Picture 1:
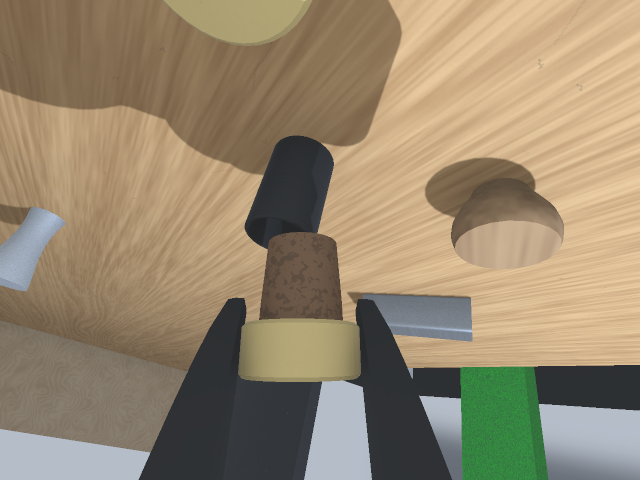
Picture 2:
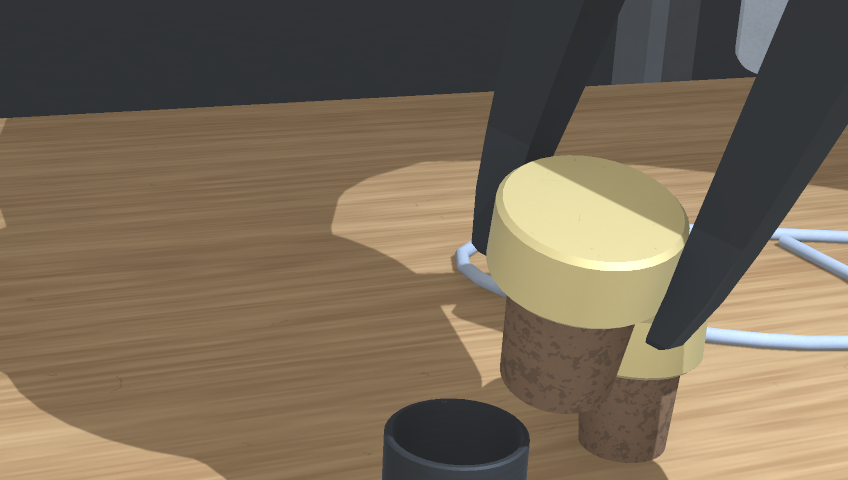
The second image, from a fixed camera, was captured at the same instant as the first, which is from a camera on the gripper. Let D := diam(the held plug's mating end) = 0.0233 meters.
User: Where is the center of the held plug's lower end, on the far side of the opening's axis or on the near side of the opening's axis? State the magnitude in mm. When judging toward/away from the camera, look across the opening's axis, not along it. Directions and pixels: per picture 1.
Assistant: Near side, 17 mm

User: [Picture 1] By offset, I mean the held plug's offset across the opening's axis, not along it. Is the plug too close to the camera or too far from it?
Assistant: Too close

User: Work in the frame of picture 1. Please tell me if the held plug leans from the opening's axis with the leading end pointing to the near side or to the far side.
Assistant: Near side

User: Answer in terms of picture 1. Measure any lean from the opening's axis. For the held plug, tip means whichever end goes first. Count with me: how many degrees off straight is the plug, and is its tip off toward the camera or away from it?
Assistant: 9 degrees, toward the camera.
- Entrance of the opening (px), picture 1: (279, 237)
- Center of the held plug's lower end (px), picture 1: (302, 244)
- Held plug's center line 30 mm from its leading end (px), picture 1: (300, 346)
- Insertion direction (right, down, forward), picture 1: [0.20, -0.84, 0.50]
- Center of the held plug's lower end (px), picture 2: (556, 374)
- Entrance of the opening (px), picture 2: (457, 431)
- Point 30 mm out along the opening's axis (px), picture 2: (467, 277)
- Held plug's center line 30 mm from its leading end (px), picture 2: (585, 243)
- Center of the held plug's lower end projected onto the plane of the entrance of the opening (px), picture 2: (551, 419)
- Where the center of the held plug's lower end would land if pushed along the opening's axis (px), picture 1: (309, 219)
